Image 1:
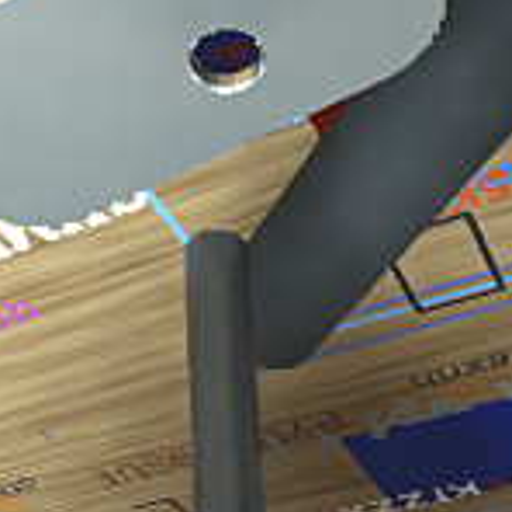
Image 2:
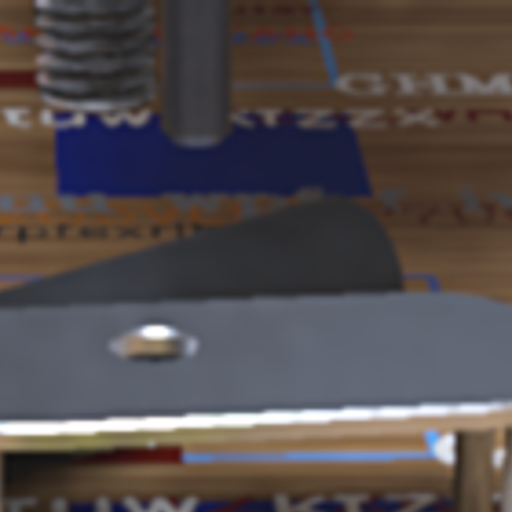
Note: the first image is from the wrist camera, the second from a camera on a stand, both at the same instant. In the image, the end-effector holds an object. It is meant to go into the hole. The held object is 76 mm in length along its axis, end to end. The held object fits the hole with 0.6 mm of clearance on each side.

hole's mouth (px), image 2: (154, 345)
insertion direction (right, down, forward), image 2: [-0.03, 0.87, 0.49]
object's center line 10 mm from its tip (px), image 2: (196, 49)
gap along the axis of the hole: 21.6 mm
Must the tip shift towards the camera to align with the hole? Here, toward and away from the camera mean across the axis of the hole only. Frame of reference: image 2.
yes
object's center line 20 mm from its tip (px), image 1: (223, 387)
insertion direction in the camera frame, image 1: [0.02, -0.86, 0.51]
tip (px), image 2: (196, 140)
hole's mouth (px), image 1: (226, 61)
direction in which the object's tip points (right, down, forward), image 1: [-0.02, -0.89, 0.45]
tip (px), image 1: (215, 241)
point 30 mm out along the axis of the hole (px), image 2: (152, 83)
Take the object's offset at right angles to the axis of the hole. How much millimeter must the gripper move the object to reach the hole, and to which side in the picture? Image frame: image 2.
4.8 mm to the left
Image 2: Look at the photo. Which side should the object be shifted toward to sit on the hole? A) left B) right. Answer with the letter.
A
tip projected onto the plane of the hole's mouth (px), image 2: (196, 323)
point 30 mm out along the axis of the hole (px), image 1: (229, 251)
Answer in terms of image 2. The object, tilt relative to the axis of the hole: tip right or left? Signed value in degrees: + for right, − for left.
0
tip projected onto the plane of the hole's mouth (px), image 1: (214, 112)
